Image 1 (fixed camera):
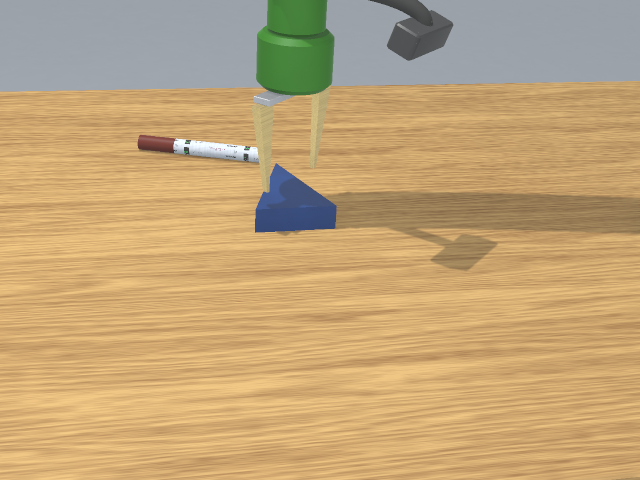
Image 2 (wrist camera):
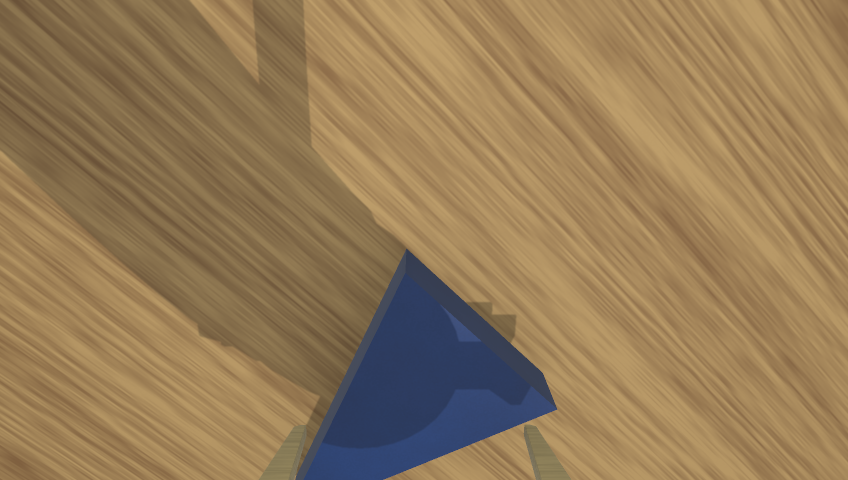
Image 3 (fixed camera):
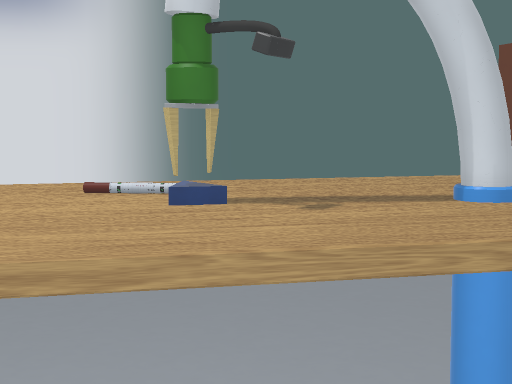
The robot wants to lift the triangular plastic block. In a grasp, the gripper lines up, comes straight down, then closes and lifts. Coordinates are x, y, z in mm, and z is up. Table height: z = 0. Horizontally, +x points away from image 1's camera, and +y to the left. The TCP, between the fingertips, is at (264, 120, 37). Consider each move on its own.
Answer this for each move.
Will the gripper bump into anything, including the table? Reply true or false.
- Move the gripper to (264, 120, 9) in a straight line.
true
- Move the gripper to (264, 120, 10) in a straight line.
true
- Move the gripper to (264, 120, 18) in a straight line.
true
